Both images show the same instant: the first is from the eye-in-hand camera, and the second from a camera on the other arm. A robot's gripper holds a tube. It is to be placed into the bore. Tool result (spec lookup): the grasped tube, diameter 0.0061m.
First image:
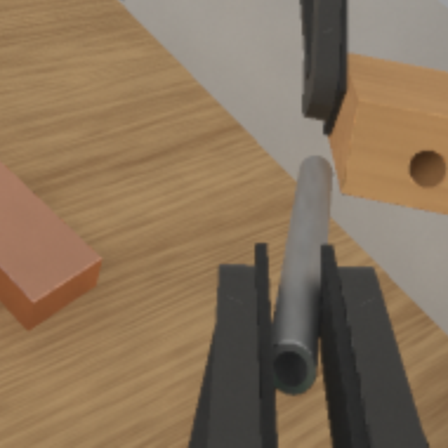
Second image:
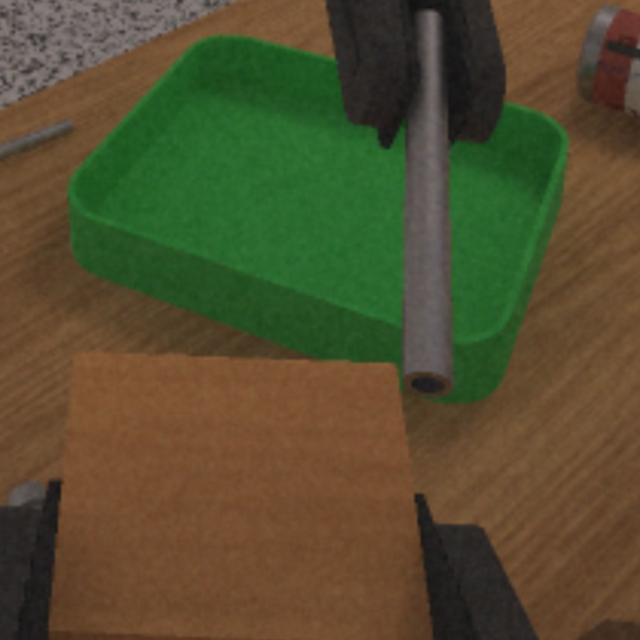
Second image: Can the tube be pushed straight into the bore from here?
No. Tilt the tube's tail end 8.2 degrees to the left, pivoting on its leading end. Move the tube 20.1 mm to the left and 5.6 mm nearer to the camera. Then slide it straight in.
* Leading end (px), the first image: [316, 172]
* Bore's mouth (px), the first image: [427, 169]
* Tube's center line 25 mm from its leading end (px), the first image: [308, 234]
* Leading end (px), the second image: [427, 384]
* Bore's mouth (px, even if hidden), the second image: [257, 405]
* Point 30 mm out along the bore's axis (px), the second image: [250, 192]
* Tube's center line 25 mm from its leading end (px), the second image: [427, 208]
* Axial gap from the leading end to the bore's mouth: 4.7 mm
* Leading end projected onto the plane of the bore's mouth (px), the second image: [433, 423]
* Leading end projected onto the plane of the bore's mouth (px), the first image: [314, 161]
